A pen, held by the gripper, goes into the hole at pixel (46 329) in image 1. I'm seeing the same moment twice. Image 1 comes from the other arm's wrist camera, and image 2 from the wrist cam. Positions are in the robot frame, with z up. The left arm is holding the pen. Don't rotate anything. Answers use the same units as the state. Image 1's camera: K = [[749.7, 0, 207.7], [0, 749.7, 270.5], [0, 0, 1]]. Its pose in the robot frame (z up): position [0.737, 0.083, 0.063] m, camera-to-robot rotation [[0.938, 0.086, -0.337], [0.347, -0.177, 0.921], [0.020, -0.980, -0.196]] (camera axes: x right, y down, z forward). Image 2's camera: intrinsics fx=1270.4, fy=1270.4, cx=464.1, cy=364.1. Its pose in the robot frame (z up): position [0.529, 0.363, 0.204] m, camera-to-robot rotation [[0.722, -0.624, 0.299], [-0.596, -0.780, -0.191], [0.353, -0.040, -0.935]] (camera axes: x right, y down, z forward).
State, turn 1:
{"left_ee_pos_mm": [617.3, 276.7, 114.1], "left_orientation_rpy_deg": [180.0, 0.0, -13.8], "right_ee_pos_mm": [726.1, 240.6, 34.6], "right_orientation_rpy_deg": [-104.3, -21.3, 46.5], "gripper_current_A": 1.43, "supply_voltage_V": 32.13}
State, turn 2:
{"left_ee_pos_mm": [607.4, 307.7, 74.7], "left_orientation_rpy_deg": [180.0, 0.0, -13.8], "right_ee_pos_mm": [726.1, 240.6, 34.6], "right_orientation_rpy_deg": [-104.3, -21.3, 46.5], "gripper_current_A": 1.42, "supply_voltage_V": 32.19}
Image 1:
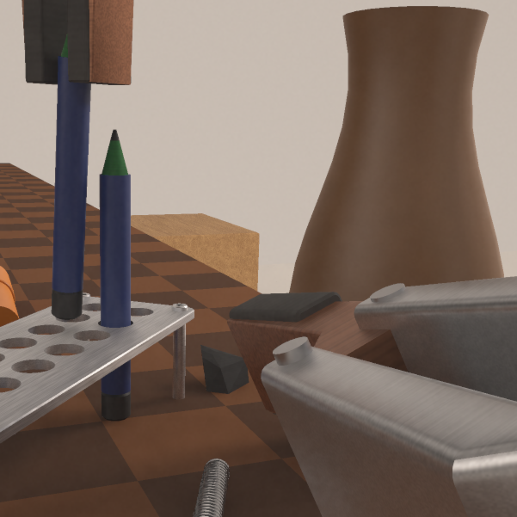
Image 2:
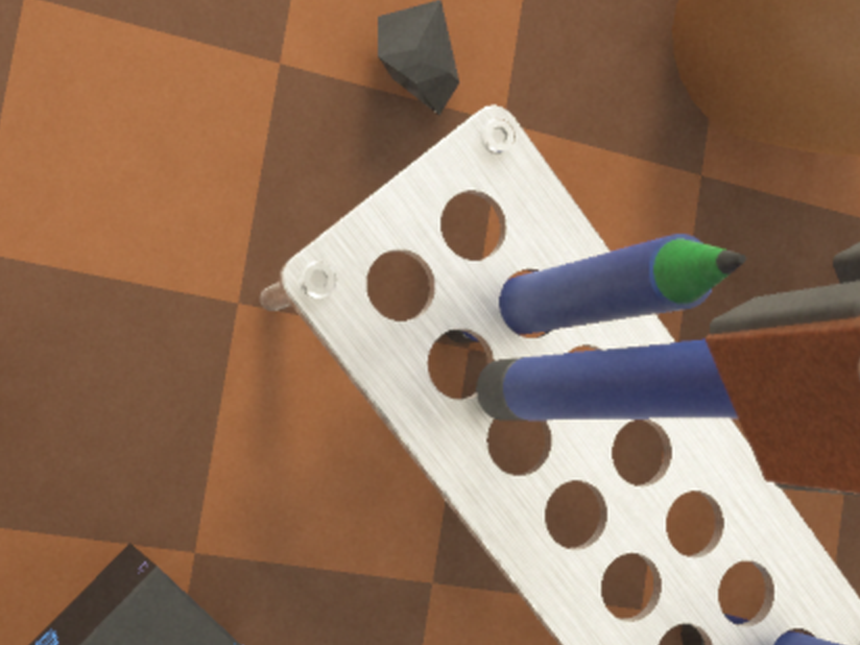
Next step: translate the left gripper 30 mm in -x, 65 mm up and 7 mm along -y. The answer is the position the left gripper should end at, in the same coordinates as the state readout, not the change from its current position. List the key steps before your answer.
Now at [607.4, 307.7, 74.7]
Move by [-30.0, -7.0, 65.0]
x: 607.4 - 30.0 = 577.4
y: 307.7 - 7.0 = 300.7
z: 74.7 + 65.0 = 139.7
So: [577.4, 300.7, 139.7]
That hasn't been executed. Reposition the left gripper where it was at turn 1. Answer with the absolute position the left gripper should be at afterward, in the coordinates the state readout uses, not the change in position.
[617.3, 276.7, 114.1]
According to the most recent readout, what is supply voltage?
32.19 V
